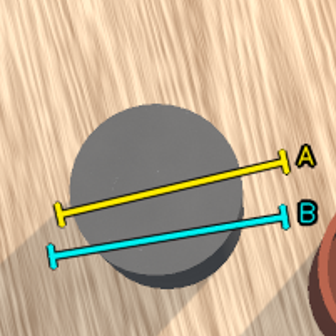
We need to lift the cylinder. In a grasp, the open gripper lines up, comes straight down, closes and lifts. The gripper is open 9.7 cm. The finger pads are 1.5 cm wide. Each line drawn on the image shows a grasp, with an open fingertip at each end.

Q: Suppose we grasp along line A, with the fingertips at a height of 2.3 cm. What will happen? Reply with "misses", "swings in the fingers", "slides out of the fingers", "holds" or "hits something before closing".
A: holds
